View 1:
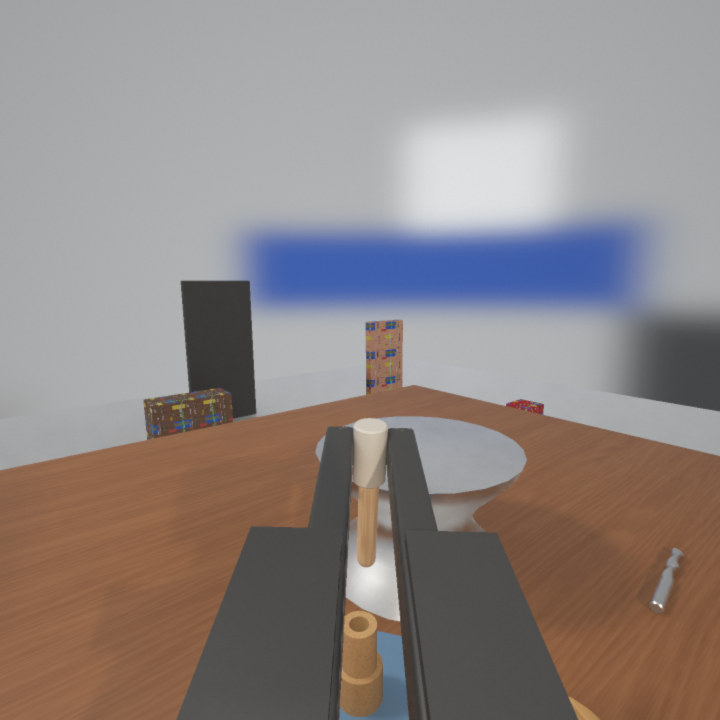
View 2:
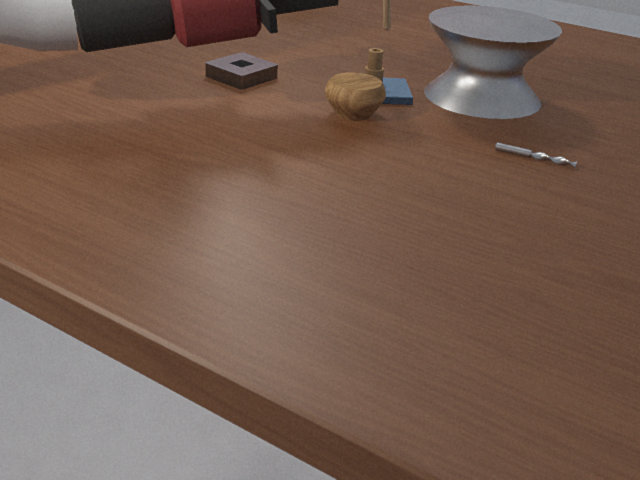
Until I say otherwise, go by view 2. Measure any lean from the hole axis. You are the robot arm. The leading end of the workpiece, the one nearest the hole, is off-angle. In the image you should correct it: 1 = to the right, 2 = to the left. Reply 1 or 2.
2

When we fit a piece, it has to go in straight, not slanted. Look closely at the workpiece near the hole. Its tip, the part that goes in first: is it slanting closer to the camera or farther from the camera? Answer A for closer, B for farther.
B

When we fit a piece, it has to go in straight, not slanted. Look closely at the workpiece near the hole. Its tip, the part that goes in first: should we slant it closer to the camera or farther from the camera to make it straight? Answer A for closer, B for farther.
A

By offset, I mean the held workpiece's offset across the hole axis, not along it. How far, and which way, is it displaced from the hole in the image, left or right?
7.5 mm right
